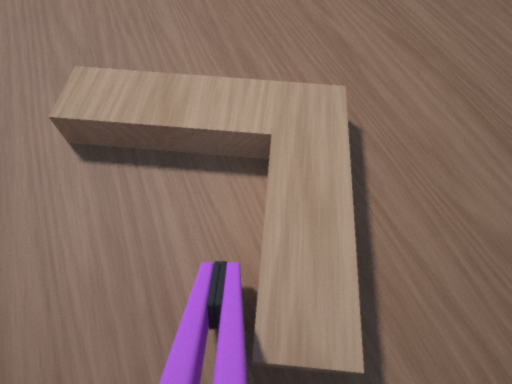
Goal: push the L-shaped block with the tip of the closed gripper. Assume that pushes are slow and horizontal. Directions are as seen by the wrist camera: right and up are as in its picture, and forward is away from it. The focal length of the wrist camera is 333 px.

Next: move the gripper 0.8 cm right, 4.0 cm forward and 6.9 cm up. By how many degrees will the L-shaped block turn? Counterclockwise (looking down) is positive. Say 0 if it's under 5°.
0

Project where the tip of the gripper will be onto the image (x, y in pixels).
(247, 98)

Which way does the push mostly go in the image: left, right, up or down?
up
